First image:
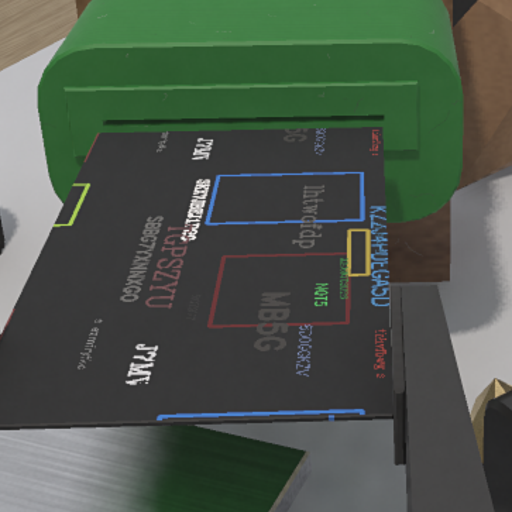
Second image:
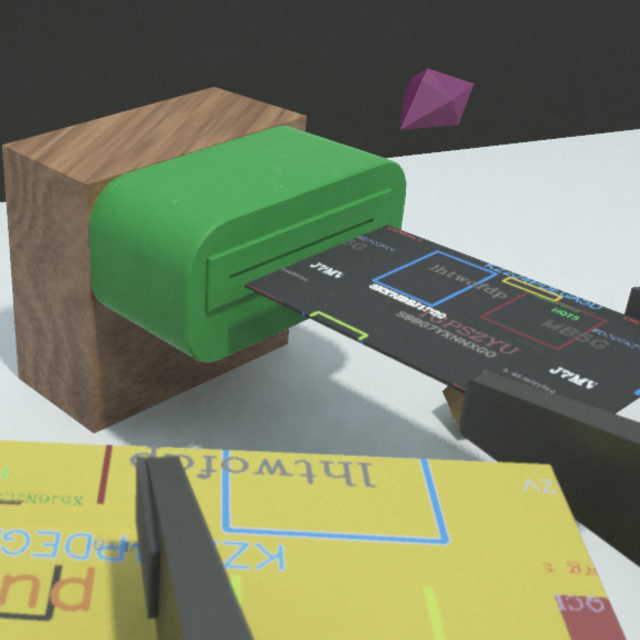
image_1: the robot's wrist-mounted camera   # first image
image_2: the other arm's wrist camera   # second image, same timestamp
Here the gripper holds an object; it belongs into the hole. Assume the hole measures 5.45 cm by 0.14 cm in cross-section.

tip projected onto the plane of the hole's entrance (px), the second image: (304, 247)
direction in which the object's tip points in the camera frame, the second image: [-0.60, -0.39, 0.70]

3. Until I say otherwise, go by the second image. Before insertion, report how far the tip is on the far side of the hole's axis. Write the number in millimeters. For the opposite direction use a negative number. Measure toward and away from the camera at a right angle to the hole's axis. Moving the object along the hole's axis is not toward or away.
0.0
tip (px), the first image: (241, 131)
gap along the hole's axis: 4.9 mm
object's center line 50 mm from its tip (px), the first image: (210, 270)

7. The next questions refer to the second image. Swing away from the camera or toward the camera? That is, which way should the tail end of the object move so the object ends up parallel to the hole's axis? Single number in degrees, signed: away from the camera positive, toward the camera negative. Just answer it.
0

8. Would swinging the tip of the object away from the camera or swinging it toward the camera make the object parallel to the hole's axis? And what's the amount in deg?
0°
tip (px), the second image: (318, 254)
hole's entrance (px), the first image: (243, 120)
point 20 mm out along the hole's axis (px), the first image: (232, 167)
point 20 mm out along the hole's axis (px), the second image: (365, 273)
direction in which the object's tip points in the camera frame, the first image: [-0.03, -0.45, 0.89]
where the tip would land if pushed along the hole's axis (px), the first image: (243, 120)
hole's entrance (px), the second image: (304, 247)
